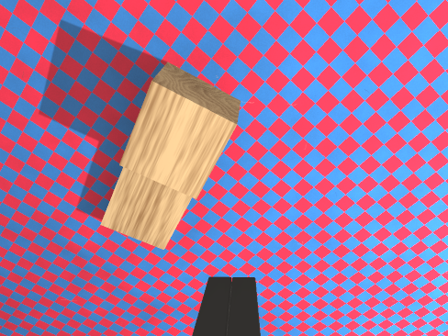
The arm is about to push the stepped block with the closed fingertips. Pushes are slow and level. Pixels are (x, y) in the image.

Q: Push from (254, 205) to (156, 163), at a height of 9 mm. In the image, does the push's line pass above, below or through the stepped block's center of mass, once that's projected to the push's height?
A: Below it

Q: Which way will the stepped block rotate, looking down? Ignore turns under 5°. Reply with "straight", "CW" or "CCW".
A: CW
